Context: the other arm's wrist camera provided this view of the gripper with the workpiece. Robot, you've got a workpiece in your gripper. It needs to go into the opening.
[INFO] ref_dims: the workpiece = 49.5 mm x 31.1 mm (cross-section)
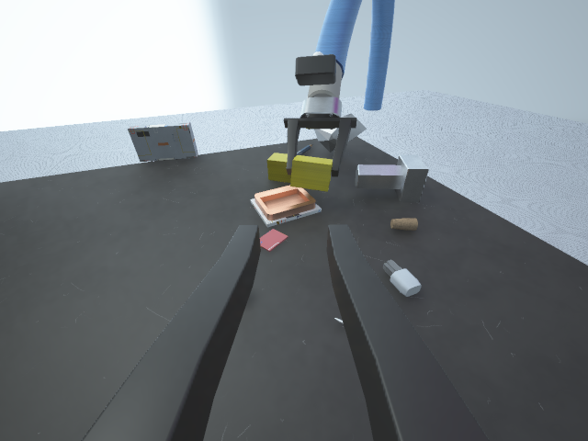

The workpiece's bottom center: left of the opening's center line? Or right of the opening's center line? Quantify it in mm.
right, 35 mm

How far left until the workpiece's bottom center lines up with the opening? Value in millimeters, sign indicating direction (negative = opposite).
35

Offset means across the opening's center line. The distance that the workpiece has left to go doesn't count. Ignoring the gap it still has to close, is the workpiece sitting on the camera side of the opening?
No

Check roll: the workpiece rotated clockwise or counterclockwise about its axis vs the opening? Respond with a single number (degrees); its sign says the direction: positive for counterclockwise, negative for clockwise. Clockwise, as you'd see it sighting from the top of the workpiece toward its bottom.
-37

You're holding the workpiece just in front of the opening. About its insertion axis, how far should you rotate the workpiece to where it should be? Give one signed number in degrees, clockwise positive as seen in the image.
-37°

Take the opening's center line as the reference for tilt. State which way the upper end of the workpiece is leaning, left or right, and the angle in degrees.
Right, 6 degrees

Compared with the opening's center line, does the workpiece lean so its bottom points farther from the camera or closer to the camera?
closer
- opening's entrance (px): [284, 199]
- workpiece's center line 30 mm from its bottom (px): [313, 163]
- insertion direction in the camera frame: [0.02, 0.81, 0.58]
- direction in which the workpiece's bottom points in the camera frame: [-0.08, 0.89, 0.45]
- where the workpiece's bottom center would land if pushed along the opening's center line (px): [310, 193]
